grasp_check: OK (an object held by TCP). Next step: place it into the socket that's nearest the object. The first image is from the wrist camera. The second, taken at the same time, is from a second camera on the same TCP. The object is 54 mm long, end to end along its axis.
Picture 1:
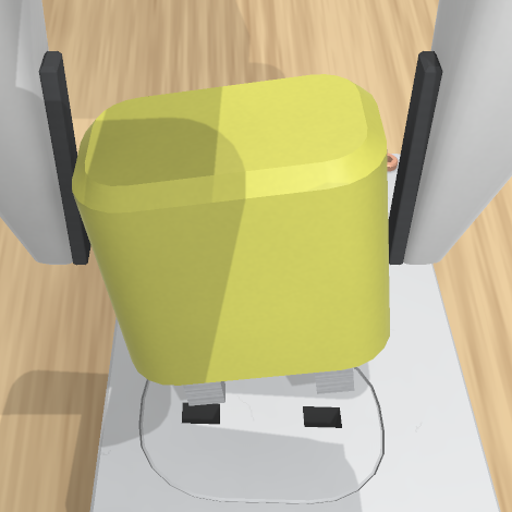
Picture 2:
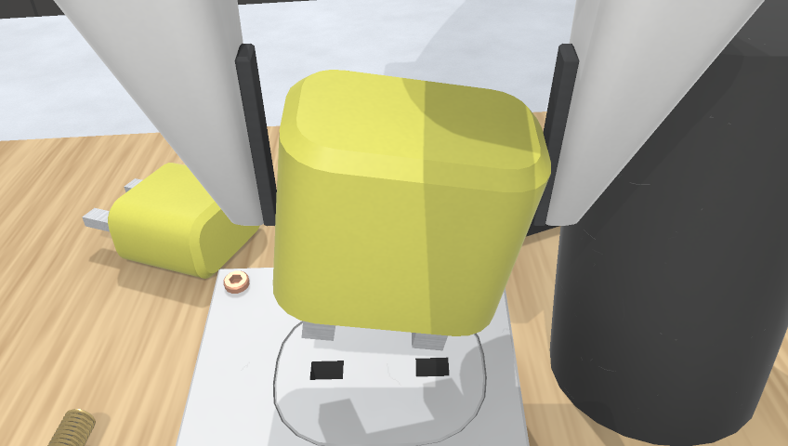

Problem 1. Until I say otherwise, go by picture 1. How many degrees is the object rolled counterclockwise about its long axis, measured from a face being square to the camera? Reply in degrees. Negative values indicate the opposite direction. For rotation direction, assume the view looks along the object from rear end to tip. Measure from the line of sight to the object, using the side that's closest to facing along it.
-6
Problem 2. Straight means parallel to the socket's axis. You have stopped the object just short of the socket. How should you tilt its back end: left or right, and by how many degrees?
Right, 11°
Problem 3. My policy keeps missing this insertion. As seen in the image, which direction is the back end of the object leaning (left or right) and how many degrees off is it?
Left, 11 degrees
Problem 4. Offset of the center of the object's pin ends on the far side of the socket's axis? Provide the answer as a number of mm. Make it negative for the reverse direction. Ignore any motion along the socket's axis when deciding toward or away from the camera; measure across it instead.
-1.2
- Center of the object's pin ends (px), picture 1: x=270, y=390
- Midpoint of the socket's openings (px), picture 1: x=261, y=415
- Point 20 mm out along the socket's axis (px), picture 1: x=271, y=342
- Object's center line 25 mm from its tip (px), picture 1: x=252, y=289
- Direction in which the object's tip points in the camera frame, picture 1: [0.15, 0.73, 0.67]
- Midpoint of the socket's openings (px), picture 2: x=379, y=368
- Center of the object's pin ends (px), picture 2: x=372, y=337
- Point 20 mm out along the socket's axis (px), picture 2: x=372, y=307
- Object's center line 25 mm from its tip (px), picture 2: x=390, y=253
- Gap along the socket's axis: 8.8 mm
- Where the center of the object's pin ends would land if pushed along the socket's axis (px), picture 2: x=375, y=363
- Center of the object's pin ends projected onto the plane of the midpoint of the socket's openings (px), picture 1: x=266, y=421
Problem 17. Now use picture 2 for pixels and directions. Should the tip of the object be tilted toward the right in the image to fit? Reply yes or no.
yes
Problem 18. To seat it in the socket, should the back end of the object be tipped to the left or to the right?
left
